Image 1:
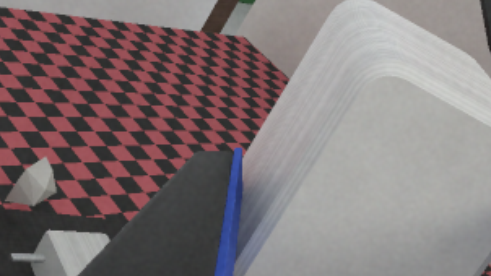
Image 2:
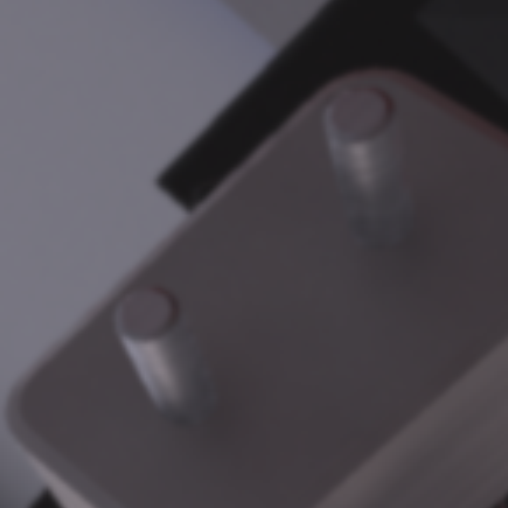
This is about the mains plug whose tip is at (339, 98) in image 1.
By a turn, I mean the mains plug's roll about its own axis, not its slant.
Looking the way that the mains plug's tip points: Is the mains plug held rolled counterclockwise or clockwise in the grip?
clockwise

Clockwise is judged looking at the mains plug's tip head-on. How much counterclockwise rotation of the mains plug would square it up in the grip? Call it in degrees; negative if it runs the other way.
-30

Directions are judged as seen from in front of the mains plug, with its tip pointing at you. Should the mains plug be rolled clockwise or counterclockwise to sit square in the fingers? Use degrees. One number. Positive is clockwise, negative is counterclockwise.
30

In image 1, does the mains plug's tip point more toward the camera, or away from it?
away
